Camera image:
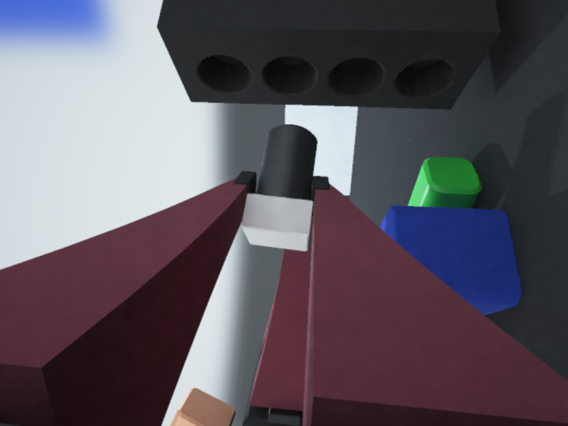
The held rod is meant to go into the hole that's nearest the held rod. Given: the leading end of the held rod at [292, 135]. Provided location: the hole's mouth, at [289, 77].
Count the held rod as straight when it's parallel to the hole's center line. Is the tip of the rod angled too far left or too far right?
Too far right

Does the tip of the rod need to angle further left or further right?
Further left

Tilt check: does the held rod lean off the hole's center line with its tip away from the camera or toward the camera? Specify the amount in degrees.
1° toward

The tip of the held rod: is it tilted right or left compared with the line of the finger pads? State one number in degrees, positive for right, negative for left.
3
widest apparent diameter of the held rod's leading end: 41 px
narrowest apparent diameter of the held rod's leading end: 22 px
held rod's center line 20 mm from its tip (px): [286, 177]
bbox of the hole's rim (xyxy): [263, 57, 316, 94]
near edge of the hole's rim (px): [290, 57]
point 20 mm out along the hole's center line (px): [287, 114]
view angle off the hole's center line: 50°
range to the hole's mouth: 18.0 cm
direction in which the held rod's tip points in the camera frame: [0.14, -0.93, 0.33]

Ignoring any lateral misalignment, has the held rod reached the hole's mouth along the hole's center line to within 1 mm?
no
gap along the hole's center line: 31 mm
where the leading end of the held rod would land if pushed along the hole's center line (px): [296, 78]
